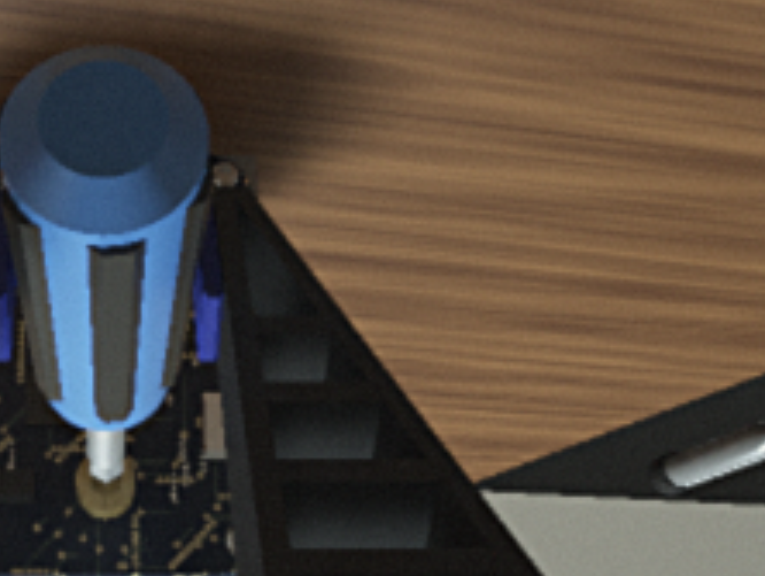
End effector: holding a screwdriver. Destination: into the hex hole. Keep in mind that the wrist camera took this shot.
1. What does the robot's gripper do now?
It's lined up and straight, so guide it straight in.
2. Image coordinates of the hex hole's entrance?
x=105, y=480
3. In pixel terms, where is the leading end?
x=106, y=465
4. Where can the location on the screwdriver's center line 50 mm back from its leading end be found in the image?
x=105, y=379
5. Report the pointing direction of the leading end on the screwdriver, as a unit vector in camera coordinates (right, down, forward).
[0.00, 0.44, 0.90]
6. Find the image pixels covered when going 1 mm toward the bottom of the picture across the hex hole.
6.2
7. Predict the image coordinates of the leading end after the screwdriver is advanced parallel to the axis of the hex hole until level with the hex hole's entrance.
x=106, y=479
